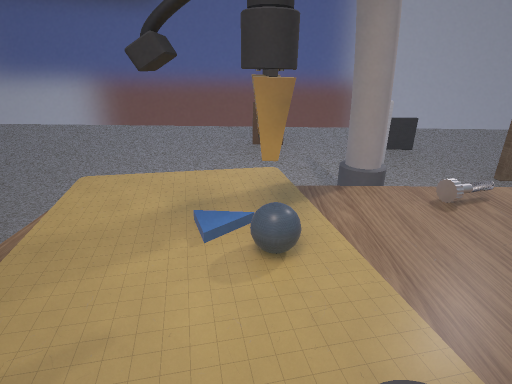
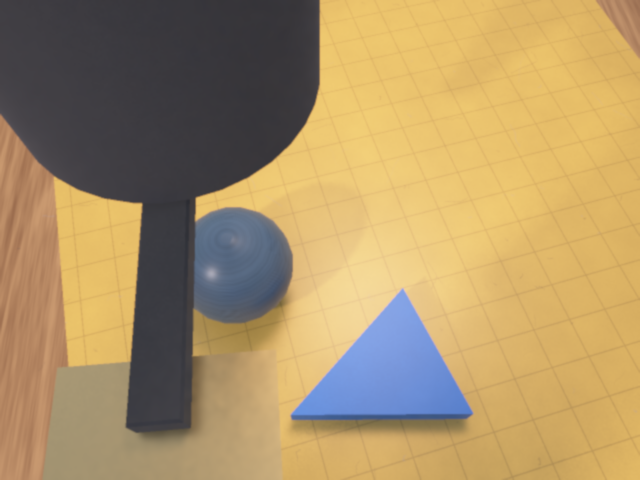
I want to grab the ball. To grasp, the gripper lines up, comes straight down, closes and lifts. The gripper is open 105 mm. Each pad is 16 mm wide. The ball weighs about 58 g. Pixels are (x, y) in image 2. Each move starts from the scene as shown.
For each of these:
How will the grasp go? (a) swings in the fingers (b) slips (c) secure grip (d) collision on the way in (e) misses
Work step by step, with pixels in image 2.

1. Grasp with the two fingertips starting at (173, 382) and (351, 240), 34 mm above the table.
Way in: clear.
The fingers overlap it by 12 mm from their tips.
They meet a corner or a slope.
That's too steep for friction to hold.
Answer: b

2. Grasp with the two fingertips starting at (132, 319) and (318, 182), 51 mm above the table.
Way in: clear.
The fingers overlap it by 6 mm from their tips.
They meet a corner or a slope.
That's too steep for friction to hold.
Answer: b

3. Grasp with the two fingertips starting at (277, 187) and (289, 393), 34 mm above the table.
Way in: clear.
The fingers overlap it by 18 mm from their tips.
They meet a corner or a slope.
That's too steep for friction to hold.
Answer: b
